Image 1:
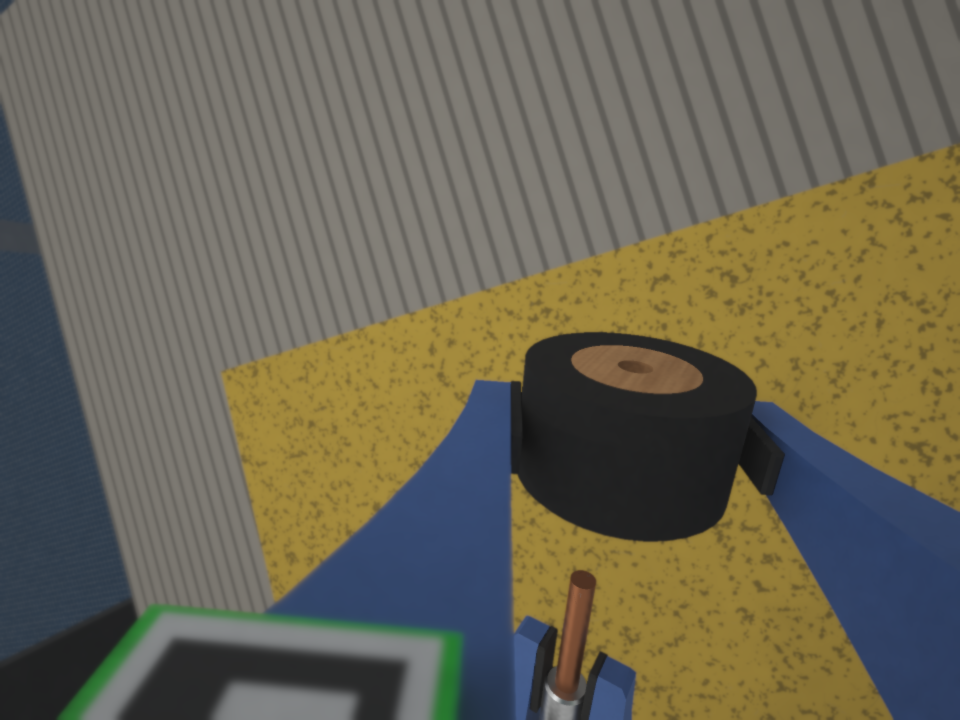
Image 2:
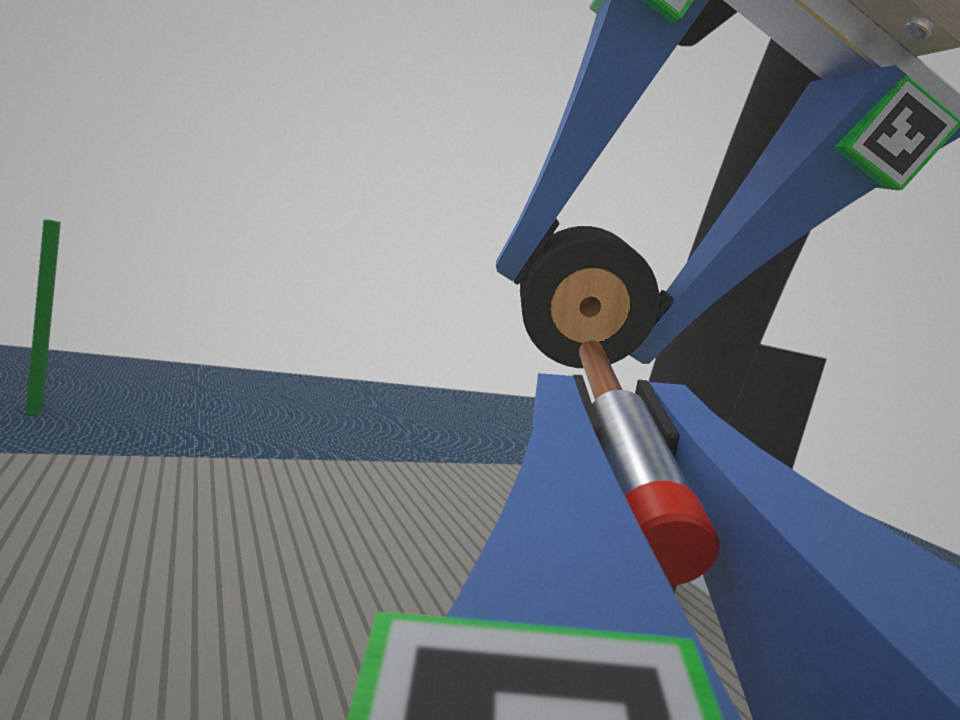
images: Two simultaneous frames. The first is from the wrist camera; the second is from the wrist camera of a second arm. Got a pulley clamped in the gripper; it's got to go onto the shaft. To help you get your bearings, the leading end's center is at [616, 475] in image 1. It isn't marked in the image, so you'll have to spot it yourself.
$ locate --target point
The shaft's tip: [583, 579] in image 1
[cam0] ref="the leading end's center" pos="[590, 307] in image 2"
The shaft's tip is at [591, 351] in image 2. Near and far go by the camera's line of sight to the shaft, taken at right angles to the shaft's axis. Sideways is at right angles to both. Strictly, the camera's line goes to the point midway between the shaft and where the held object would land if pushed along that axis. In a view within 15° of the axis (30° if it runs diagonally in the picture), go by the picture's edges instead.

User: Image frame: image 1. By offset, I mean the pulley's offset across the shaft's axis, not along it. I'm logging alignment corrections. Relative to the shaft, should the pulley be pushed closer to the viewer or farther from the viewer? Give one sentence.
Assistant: It should be pushed farther from the viewer.
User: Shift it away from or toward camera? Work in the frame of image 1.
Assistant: Away
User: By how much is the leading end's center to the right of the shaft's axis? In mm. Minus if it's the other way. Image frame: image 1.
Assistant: 2.8
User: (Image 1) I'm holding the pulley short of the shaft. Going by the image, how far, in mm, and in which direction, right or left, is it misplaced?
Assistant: 2.8 mm, right
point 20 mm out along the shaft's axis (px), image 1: [596, 495]
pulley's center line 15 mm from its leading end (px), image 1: [629, 398]
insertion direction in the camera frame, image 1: [-0.06, 0.93, 0.36]
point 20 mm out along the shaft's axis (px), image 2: [579, 322]
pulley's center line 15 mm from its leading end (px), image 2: [582, 292]
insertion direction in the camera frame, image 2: [-0.04, 0.38, -0.93]
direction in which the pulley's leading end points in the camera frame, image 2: [-0.04, 0.38, -0.93]
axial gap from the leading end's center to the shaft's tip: 26.9 mm
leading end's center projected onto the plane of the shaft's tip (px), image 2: [608, 342]
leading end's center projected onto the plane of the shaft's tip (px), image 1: [595, 594]
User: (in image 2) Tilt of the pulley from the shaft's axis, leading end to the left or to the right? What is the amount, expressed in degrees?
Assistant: 0°
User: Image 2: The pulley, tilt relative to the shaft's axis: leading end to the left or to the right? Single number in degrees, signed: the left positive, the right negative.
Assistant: 0
